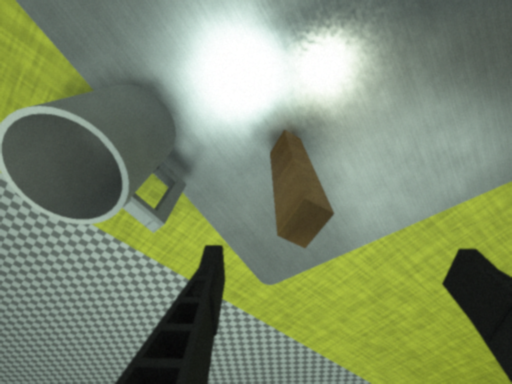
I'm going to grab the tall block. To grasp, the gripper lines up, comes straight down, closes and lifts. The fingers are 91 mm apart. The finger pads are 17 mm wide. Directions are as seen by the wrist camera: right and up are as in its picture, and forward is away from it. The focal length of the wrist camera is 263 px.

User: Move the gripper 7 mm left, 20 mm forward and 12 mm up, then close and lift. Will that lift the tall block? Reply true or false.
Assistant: false
